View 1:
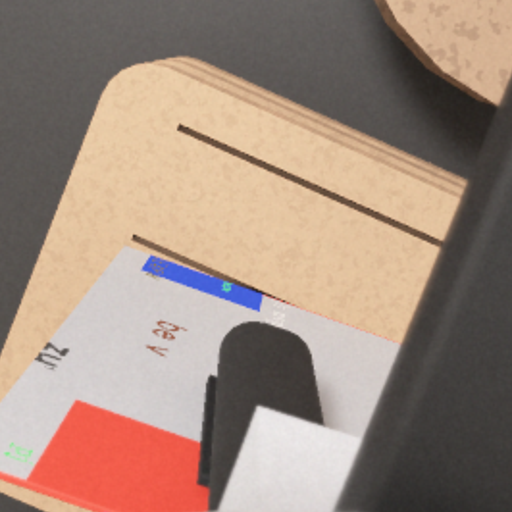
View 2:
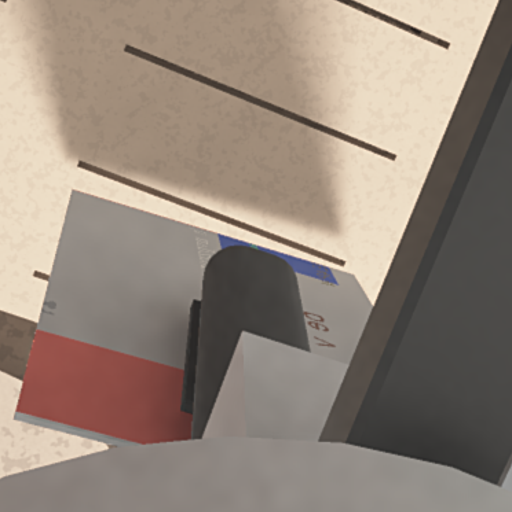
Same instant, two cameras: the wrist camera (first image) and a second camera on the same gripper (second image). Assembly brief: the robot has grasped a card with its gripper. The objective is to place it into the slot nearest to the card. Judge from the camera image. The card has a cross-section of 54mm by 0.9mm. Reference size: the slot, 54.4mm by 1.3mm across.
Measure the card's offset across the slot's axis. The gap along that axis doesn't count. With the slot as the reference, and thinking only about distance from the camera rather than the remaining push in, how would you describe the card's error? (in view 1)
Closer to the camera than the target
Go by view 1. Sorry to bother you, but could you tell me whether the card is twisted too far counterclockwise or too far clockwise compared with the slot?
Counterclockwise
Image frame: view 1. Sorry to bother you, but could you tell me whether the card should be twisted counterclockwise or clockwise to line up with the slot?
Clockwise
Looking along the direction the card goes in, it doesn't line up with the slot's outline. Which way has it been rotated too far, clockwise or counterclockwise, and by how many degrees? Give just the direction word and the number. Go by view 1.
counterclockwise 4
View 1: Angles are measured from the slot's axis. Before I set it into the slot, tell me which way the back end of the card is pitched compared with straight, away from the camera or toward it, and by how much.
Away from the camera by 2°
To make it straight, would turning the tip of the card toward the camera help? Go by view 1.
No
